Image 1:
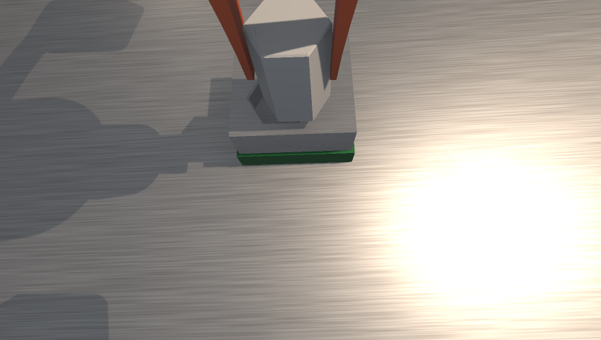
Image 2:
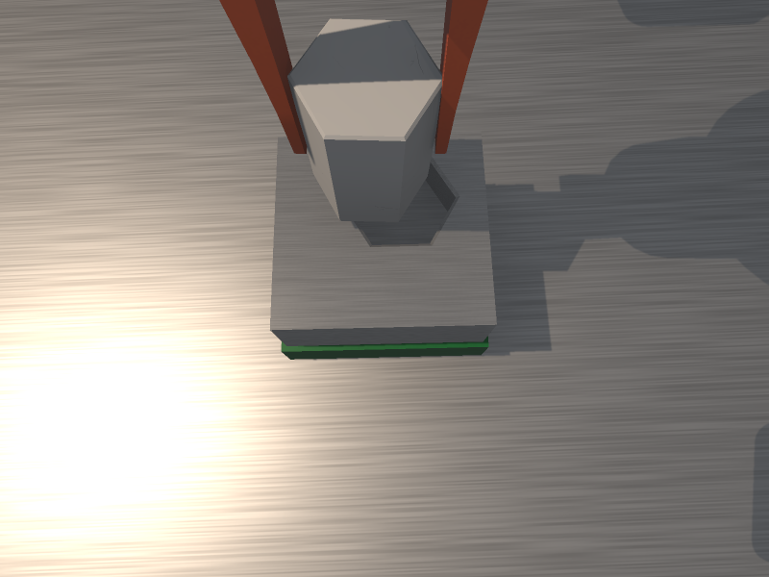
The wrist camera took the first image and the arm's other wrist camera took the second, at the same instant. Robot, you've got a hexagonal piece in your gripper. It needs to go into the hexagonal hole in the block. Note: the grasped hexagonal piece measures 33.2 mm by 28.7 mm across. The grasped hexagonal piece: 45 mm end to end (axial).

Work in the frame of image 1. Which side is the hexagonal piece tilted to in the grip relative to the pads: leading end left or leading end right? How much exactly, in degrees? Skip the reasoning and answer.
2 deg right
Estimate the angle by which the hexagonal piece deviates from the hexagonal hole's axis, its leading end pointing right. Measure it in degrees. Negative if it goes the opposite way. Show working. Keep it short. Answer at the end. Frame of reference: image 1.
Leading end at (296, 96)
30 mm back along its center line: (290, 53)
If it were straight, that would be at (292, 56)
The difference has a component of 1.4 px left
At about 2.48 px/mm, that's 1.4 / 2.48 = 0.6 mm
Its top leans asin(0.6 / 30) = 1° that way, so its leading end points right
Final answer: 1
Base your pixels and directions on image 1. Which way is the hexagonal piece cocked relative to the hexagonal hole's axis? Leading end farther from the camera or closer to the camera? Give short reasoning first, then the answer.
Leading end at (296, 96)
30 mm back along its center line: (290, 53)
If it were straight, that would be at (292, 56)
The difference has a component of 3.1 px farther from the camera
At about 2.06 px/mm, that's 3.1 / 2.06 = 1.5 mm
Its top leans asin(1.5 / 30) = 3° that way, so its leading end points closer to the camera
Final answer: closer
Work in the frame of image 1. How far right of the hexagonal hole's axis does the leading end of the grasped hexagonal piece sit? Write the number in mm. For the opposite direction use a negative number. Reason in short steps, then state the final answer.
Leading end at (296, 96), hexagonal hole at (280, 96)
Gap along the axis ≈ 5.9 mm
Pushed straight in, it lands at (297, 102)
Its miss has a component of 15.2 px right
Scale that way ≈ 1.94 px/mm
Offset = 15.2 / 1.94 = 7.8 mm
Final answer: 7.8
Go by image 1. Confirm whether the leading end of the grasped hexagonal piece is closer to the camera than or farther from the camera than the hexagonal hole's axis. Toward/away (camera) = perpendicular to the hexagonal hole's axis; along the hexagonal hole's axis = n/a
closer
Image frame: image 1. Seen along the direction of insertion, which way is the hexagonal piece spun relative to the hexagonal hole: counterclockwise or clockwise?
It's spun clockwise.
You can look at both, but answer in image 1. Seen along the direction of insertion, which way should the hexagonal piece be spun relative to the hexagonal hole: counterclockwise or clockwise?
It should be spun counterclockwise.
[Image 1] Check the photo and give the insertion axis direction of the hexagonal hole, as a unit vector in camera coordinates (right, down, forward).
[0.05, 0.32, 0.95]
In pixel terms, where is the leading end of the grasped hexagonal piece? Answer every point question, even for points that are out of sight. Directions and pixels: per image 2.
(370, 176)
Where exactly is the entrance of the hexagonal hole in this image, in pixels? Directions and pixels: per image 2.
(399, 197)
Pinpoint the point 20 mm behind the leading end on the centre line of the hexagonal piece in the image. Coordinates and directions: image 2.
(369, 140)
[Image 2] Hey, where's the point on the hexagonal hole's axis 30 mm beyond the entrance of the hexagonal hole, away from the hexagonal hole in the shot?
(400, 141)
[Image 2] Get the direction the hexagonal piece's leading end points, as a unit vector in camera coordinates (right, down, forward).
[-0.01, 0.23, 0.97]
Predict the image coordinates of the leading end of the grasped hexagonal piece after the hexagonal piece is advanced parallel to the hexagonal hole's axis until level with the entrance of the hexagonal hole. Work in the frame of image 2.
(371, 185)
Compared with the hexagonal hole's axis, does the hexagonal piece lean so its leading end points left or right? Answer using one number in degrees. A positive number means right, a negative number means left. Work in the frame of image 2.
-1
